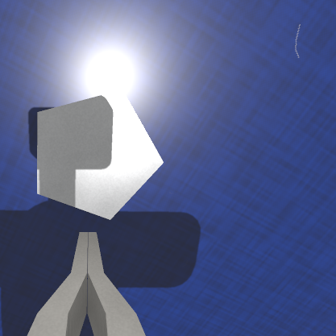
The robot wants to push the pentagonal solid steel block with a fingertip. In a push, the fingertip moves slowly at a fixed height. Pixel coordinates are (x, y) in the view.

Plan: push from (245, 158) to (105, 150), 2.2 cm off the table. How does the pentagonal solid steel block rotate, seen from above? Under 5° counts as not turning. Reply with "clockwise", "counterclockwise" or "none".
none
